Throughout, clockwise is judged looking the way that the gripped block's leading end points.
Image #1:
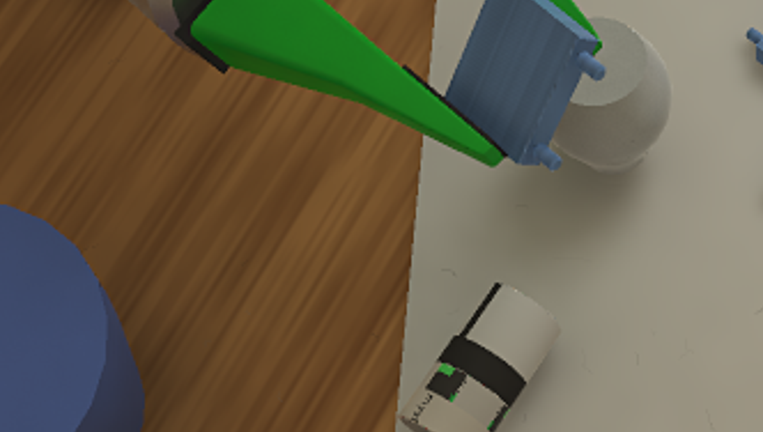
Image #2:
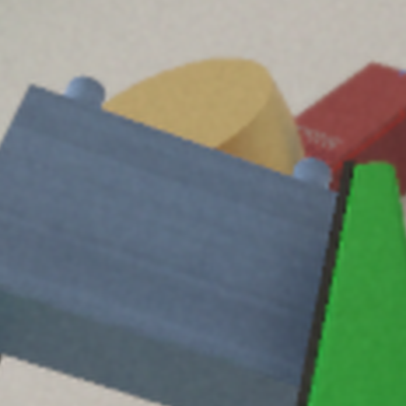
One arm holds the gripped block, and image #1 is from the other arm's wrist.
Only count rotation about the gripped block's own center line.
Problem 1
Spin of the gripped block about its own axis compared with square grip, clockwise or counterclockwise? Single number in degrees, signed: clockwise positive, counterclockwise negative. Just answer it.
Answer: +27.9
